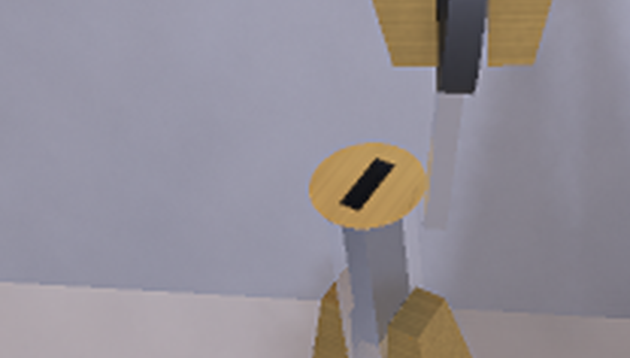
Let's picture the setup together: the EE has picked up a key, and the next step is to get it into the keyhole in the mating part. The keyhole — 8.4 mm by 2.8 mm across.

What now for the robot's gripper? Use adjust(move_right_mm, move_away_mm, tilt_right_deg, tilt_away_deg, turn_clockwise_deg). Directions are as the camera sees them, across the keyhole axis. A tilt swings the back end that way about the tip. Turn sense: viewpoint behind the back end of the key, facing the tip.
adjust(-7.2, 7.4, -8, 4, 29)

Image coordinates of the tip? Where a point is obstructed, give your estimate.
(433, 218)

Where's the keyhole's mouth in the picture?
(367, 184)

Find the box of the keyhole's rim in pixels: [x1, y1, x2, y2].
[338, 157, 396, 212]

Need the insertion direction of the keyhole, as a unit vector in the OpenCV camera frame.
[0.06, 0.79, 0.61]

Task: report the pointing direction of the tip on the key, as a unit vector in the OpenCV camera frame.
[-0.08, 0.75, 0.65]

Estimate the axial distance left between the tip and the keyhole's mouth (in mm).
0.7 mm

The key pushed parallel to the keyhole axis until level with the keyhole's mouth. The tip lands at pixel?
(434, 223)
